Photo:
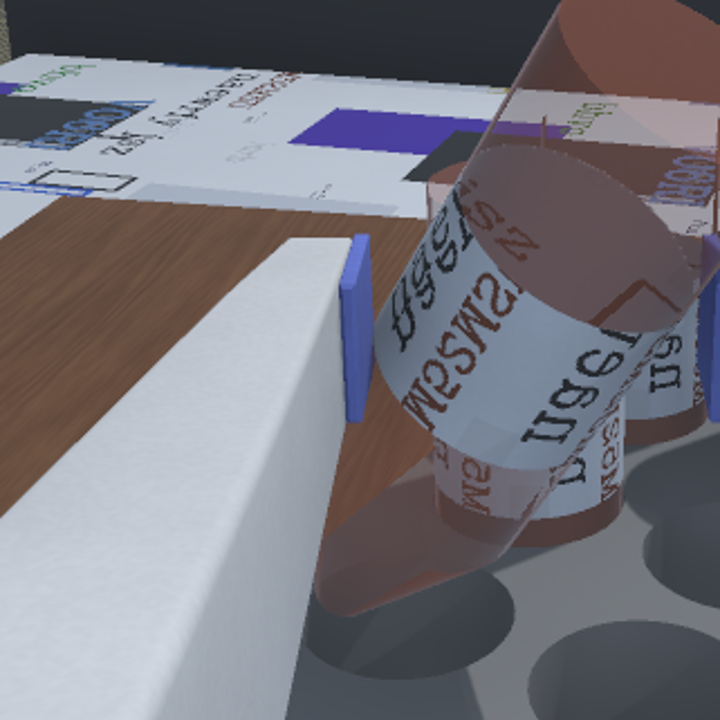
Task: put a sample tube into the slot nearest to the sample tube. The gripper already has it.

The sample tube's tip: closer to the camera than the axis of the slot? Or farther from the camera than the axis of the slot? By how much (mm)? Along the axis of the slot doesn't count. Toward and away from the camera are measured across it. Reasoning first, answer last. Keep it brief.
Tip at (340, 594), slot at (406, 612)
Gap along the axis ≈ 2.9 mm
Pushed straight in, it lands at (341, 612)
Its miss has a component of 4.7 px farther from the camera
Scale that way ≈ 4.24 px/mm
Offset = 4.7 / 4.24 = 1.1 mm
Final answer: farther, 1.1 mm

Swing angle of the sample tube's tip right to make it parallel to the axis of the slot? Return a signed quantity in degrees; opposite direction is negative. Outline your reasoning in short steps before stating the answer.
Tip at (340, 594)
50 mm back along its center line: (503, 348)
If it were straight, that would be at (319, 246)
The difference has a component of 175.2 px right
At about 8.47 px/mm, that's 175.2 / 8.47 = 20.7 mm
Its top leans asin(20.7 / 50) = 24° that way, so its tip points left
Final answer: +24

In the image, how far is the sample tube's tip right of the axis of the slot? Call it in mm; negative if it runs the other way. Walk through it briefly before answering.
Tip at (340, 594), slot at (406, 612)
Gap along the axis ≈ 2.9 mm
Pushed straight in, it lands at (341, 612)
Its miss has a component of 65.3 px left
Scale that way ≈ 7.45 px/mm
Offset = 65.3 / 7.45 = 8.8 mm
Final answer: -8.8

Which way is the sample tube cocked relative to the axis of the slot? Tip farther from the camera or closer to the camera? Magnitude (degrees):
farther, 21°
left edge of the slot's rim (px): (297, 620)
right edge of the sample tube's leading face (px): (365, 599)
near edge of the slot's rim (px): (412, 679)
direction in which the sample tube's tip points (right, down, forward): [-0.45, 0.68, 0.58]
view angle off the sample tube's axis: 42°
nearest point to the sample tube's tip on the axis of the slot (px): (406, 594)
